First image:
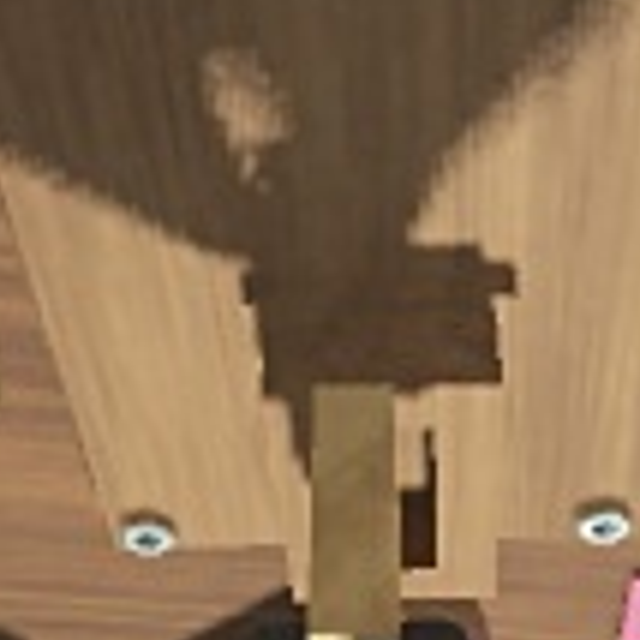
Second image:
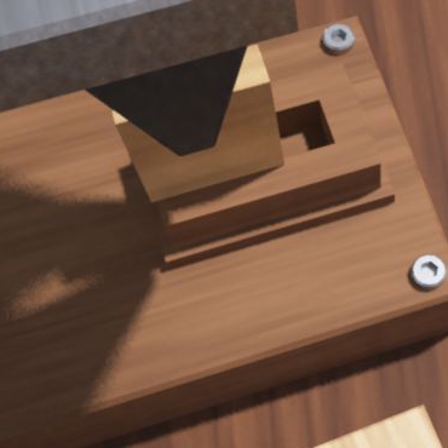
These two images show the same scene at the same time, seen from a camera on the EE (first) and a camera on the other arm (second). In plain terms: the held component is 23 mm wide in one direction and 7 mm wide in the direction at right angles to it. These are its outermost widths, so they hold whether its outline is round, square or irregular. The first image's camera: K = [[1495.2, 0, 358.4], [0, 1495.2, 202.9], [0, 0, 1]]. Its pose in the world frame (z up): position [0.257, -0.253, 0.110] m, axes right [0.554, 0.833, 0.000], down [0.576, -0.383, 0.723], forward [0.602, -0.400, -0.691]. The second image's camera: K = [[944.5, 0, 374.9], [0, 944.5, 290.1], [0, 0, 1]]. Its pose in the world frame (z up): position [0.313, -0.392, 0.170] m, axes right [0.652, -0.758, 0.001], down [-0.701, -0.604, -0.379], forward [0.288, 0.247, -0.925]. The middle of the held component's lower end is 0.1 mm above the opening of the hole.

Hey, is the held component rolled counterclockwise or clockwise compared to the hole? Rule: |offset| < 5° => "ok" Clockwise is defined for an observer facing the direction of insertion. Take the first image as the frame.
ok
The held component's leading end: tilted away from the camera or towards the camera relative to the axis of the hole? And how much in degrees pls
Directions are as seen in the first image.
0°
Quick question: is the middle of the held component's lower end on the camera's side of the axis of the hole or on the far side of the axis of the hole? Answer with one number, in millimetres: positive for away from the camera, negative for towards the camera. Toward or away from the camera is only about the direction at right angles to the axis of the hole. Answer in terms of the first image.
-8.1
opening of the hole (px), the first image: (388, 503)
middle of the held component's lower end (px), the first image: (359, 458)
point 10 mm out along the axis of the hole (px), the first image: (390, 596)
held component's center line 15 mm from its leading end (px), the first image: (359, 603)
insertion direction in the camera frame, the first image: [0.00, -0.72, 0.69]
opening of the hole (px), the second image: (256, 141)
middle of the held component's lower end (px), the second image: (213, 166)
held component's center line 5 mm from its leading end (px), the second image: (208, 150)
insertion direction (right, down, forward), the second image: [0.00, 0.38, 0.93]
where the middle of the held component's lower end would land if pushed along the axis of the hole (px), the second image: (213, 166)
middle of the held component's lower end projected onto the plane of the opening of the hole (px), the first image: (359, 456)
